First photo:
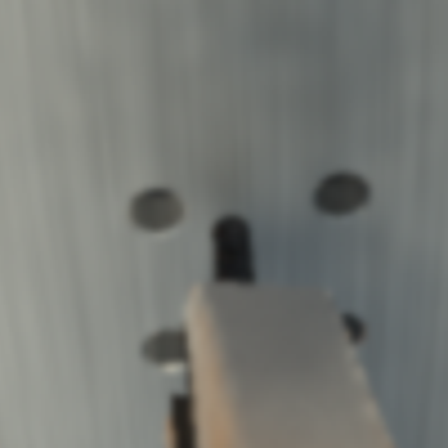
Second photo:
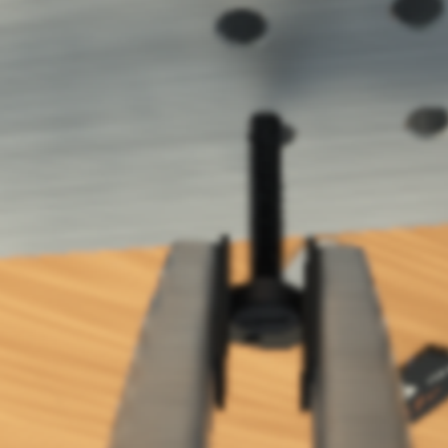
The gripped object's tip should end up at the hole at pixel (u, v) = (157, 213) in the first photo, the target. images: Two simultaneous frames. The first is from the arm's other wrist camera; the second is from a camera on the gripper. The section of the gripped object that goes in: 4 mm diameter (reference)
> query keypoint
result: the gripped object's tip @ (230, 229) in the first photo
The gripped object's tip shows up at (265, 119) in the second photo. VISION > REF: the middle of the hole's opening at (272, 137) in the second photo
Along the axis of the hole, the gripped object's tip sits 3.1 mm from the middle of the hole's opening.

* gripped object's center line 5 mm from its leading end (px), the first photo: (232, 260)
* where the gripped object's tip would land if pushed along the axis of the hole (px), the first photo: (227, 211)
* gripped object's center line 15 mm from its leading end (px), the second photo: (266, 231)
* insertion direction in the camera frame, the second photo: [0.06, -0.80, 0.59]

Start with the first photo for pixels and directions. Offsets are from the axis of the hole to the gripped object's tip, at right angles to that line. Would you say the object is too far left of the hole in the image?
No

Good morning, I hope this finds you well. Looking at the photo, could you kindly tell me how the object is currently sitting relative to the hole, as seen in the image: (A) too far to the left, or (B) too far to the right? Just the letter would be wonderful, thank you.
B

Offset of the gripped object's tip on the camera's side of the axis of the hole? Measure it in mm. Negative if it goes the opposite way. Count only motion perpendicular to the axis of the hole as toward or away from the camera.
-0.7
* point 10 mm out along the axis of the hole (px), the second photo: (271, 205)
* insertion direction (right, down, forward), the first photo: [-0.09, -0.40, 0.91]

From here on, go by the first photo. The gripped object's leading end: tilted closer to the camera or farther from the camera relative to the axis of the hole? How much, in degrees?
1° closer
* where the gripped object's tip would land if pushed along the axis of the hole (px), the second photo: (266, 99)
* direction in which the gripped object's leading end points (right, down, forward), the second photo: [0.03, -0.83, 0.56]
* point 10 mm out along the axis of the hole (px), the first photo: (161, 273)

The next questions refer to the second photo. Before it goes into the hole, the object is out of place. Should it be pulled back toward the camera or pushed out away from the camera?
Pushed out

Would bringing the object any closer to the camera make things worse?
Yes
